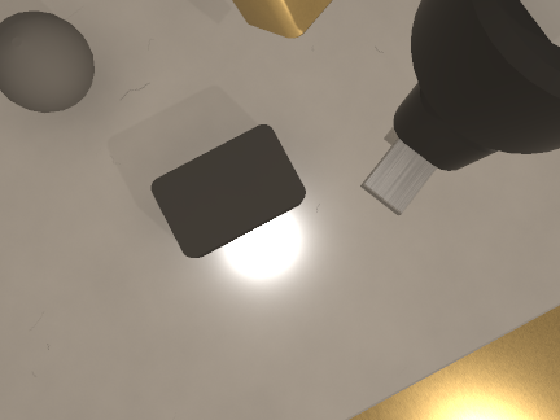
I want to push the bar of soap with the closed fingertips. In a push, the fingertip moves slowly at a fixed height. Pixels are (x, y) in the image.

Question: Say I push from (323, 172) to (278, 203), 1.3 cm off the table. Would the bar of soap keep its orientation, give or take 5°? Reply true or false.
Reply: false
